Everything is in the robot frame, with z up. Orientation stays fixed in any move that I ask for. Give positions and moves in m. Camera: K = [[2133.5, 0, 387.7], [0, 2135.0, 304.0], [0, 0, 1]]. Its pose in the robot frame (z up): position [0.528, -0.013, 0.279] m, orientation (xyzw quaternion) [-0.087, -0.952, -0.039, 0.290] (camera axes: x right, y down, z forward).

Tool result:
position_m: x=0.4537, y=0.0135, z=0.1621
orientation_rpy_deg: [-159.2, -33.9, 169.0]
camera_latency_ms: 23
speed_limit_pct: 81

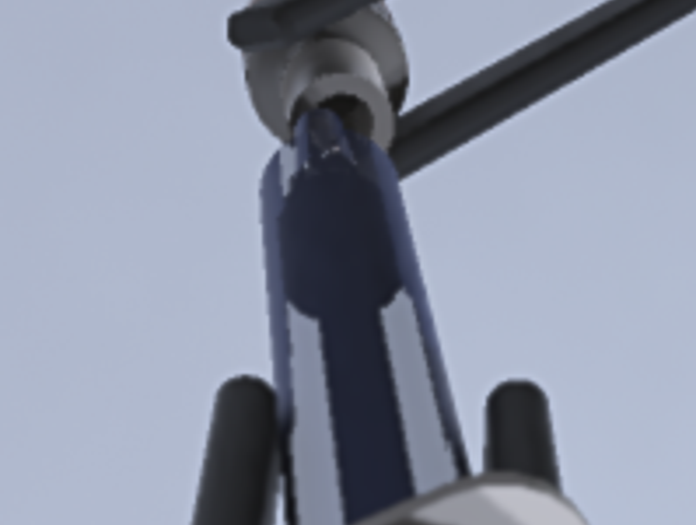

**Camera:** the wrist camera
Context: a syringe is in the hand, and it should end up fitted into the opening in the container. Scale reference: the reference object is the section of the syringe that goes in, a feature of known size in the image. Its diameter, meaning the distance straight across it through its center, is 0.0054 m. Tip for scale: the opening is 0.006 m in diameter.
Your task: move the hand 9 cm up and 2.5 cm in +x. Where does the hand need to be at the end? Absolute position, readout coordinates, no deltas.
x=0.4787, y=0.0135, z=0.2521

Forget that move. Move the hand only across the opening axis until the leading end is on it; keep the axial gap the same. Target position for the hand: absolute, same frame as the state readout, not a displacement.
x=0.4518, y=0.0138, z=0.1632
